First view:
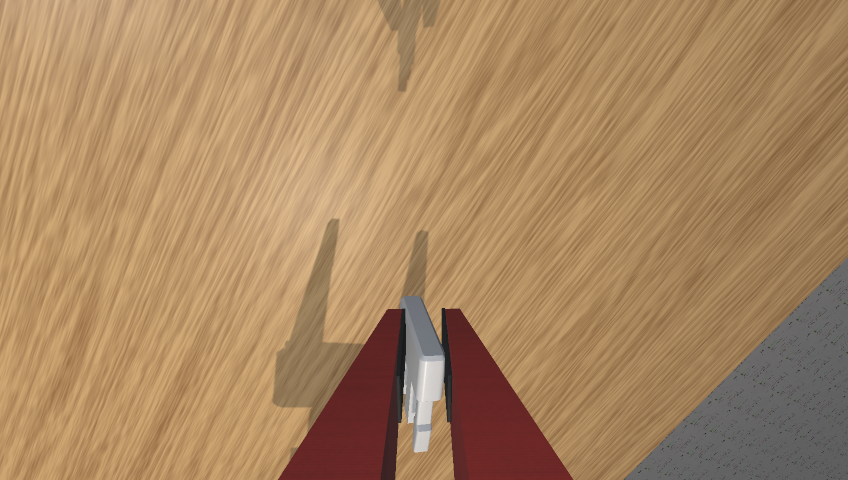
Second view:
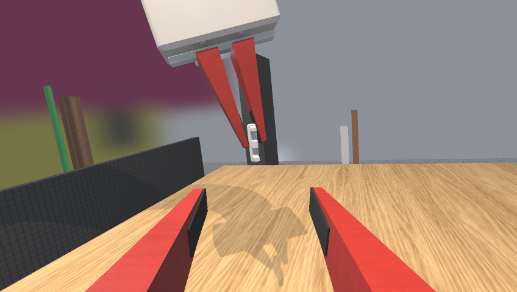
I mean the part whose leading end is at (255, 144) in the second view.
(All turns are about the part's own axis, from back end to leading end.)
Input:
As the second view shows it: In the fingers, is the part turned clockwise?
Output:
Yes

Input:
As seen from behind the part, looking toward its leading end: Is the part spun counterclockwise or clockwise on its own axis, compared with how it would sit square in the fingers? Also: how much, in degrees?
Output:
Counterclockwise, 12 degrees
